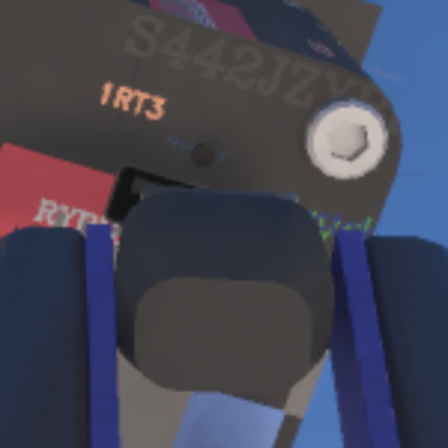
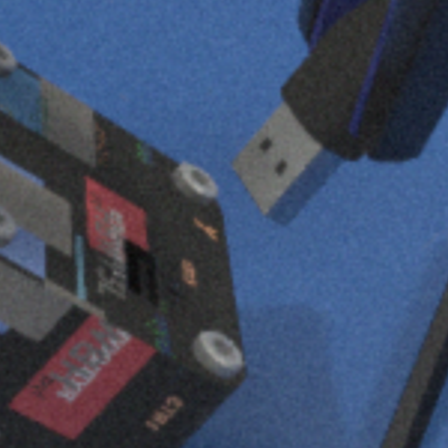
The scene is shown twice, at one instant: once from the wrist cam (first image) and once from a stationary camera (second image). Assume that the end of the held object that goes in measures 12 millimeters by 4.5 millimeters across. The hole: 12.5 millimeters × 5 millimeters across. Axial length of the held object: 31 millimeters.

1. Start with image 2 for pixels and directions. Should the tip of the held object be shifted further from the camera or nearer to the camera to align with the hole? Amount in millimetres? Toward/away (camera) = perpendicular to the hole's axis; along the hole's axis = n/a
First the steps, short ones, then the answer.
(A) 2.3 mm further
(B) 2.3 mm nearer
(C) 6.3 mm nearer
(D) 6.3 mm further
Image 2: leading end at (257, 195), hole at (141, 272)
Image 1: leading end at (218, 216), hole at (182, 212)
Let g be the gap along the axis, d the offset away from image 2's camera, and s the offset to the right in image 2
s ≈ 4.2 mm
In image 2 it looks 17.0 mm out along the axis: 0.91 g + 0.41 d = 17.0
In image 1 it looks 1.2 mm out along the axis: 0.29 g - 0.82 d - 0.49 s = 1.2
Solving: g = 17.7 mm, d = 2.3 mm
Answer: B
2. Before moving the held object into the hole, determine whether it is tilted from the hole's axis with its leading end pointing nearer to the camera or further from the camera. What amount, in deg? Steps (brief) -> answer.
Leading end at (257, 195)
20 mm back along its center line: (356, 80)
If it were straight, that would be at (358, 87)
The difference has a component of 4.3 px further from the camera
At about 2.26 px/mm, that's 4.3 / 2.26 = 1.9 mm
Its rear end leans asin(1.9 / 20) = 5° that way, so its leading end points nearer to the camera
Answer: nearer, 5°
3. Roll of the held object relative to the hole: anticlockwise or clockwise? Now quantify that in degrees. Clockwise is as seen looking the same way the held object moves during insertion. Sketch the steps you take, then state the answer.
Across its leading end, its midline runs from (245, 189) to (270, 201)
Matched to the hole, that would run from (244, 186) to (271, 204)
So it's rolled about 16° anticlockwise
Answer: anticlockwise, 16°
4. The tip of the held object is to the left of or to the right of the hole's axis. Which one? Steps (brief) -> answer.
Leading end at (257, 195), hole at (141, 272)
Gap along the axis ≈ 17.7 mm
Pushed straight in, it lands at (171, 288)
Its miss has a component of 32.8 px to the right
Scale that way ≈ 7.78 px/mm
Offset = 32.8 / 7.78 = 4.2 mm
Answer: right
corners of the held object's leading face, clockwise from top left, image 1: (141, 184), (298, 192), (294, 249), (138, 241)
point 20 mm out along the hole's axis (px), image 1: (205, 283)
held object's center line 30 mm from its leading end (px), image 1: (222, 334)
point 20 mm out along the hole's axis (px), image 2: (240, 165)
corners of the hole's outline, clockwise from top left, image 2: (123, 237), (155, 256), (160, 308), (127, 289)
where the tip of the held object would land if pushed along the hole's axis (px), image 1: (196, 159)
